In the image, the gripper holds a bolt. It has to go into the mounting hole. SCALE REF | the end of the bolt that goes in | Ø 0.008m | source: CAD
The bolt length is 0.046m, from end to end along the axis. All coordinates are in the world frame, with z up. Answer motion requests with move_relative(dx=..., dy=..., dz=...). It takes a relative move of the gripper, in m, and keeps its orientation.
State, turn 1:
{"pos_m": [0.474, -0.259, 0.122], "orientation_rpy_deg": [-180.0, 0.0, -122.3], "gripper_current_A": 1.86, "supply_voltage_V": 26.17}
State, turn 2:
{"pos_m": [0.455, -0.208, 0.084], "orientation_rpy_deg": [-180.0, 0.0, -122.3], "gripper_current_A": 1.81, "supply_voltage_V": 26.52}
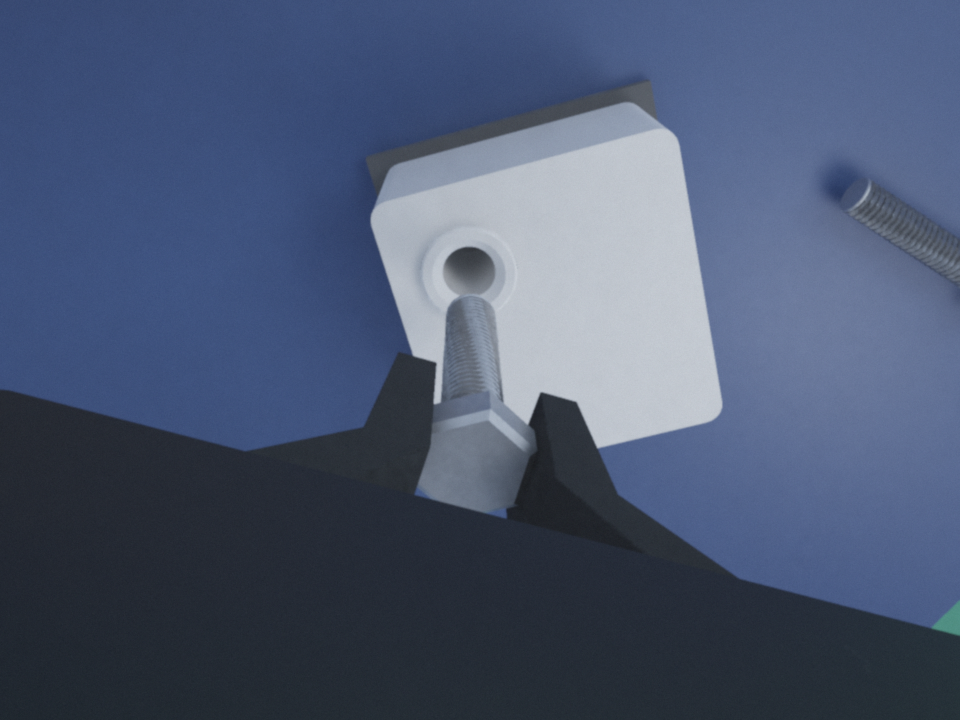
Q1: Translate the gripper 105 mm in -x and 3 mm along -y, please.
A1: move_relative(dx=-0.105, dy=-0.003, dz=0.000)
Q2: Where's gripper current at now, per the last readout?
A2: 1.81 A
